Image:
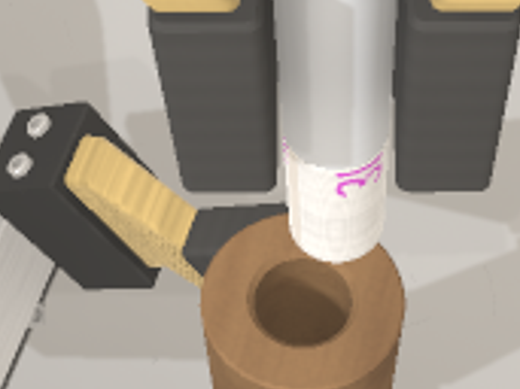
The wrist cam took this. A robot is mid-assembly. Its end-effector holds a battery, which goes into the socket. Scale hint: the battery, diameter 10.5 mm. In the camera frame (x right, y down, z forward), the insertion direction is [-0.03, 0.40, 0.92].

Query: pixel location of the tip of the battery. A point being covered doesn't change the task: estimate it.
[336, 223]
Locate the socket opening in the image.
[303, 298]
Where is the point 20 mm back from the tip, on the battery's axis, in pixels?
[335, 112]
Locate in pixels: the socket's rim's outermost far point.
[304, 255]
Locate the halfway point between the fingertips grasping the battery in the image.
[335, 82]
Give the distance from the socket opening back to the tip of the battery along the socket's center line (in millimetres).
10
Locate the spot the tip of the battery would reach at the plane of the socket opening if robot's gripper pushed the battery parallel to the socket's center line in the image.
[334, 270]
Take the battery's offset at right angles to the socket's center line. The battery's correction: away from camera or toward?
Toward the camera.
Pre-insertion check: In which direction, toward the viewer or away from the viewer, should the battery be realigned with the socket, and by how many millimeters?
Toward the viewer, 4 mm
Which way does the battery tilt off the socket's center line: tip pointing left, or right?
Right
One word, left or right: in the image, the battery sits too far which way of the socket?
right
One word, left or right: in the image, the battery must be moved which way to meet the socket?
left
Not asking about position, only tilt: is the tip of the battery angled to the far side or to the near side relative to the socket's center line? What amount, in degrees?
0°
